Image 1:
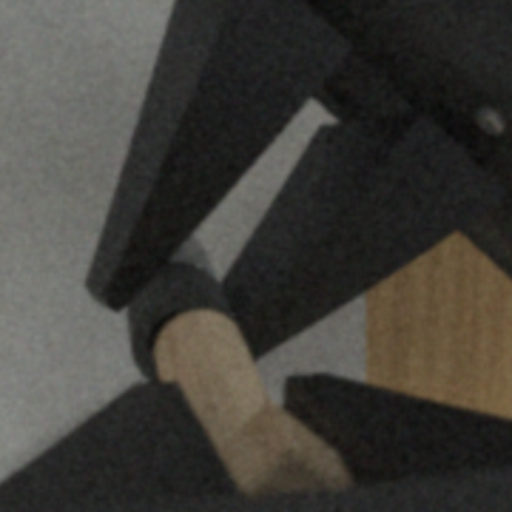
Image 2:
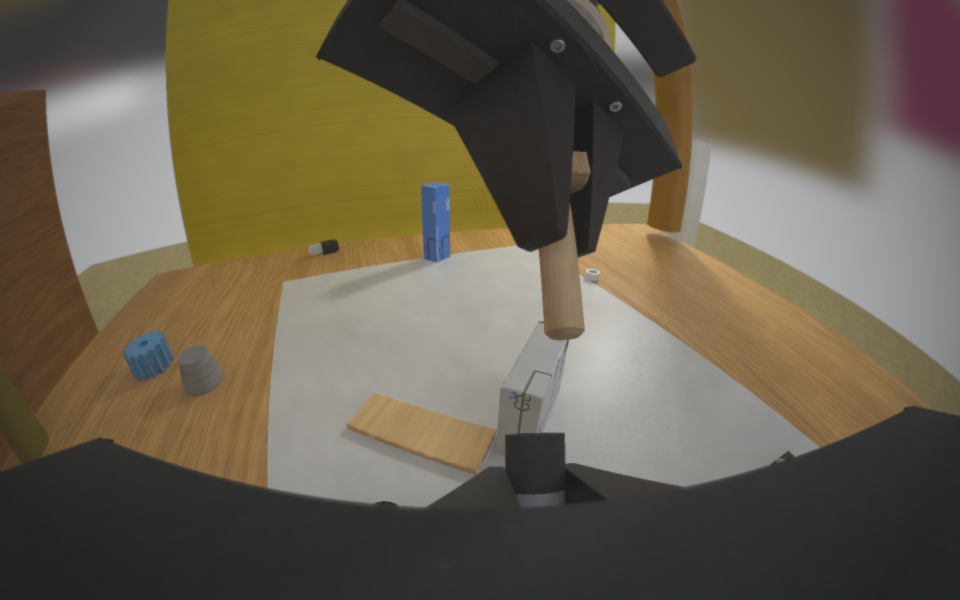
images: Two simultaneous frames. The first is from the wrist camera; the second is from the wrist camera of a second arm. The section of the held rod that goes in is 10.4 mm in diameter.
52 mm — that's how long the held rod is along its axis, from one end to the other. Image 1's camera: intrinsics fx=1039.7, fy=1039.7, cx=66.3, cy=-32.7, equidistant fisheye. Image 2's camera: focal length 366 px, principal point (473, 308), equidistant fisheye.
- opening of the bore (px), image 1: (184, 343)
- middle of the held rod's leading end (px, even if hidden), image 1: (197, 346)
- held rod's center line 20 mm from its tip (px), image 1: (222, 420)
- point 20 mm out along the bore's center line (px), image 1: (200, 402)
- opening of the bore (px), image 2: (535, 433)
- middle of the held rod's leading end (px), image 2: (564, 337)
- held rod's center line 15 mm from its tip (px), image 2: (560, 281)
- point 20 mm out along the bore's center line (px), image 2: (533, 358)
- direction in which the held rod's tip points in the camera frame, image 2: [0.00, 0.96, -0.29]
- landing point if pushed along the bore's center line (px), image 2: (568, 433)
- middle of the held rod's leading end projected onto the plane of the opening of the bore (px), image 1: (178, 281)

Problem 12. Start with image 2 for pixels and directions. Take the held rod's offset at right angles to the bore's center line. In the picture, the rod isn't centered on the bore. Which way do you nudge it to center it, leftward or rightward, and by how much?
Leftward, 8 mm

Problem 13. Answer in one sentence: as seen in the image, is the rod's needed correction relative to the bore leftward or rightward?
Its needed correction is leftward.

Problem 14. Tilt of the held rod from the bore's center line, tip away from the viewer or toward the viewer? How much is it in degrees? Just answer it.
1° away

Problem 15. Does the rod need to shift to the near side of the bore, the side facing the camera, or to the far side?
far
